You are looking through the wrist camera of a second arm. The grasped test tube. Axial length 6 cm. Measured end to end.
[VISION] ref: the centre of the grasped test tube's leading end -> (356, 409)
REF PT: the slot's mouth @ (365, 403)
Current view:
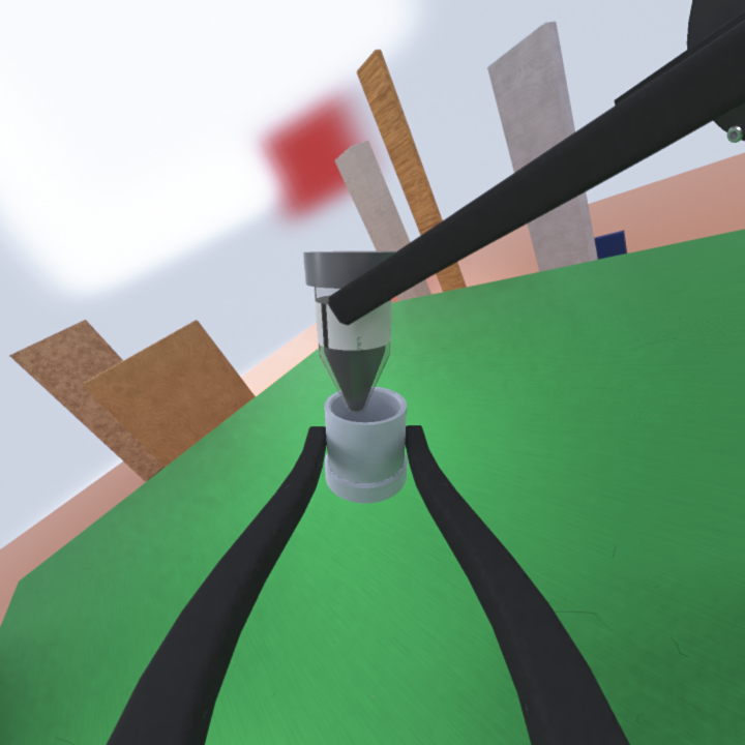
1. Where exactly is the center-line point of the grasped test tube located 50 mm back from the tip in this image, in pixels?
(352, 282)
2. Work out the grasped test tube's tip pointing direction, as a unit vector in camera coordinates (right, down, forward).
[0.01, 0.93, 0.37]
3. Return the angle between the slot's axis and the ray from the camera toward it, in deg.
62.3°
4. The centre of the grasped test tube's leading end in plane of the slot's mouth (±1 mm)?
Yes
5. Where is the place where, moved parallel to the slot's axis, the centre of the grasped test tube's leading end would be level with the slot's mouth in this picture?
(356, 410)
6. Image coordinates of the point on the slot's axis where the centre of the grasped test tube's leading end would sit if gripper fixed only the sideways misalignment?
(365, 402)
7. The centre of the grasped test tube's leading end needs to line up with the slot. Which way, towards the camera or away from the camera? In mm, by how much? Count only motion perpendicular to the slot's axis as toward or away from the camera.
Away, 6 mm
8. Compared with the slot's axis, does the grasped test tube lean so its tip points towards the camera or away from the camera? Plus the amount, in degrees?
Towards, 0.6°
